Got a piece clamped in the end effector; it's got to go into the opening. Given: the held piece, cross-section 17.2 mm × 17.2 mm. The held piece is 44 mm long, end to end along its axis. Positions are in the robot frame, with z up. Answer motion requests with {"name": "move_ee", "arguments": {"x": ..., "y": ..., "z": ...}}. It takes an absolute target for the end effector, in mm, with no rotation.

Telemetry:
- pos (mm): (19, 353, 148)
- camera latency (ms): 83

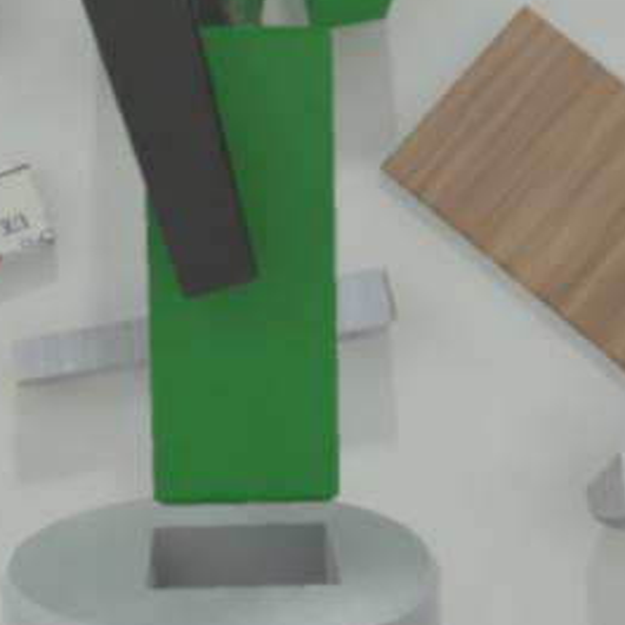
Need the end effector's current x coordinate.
19
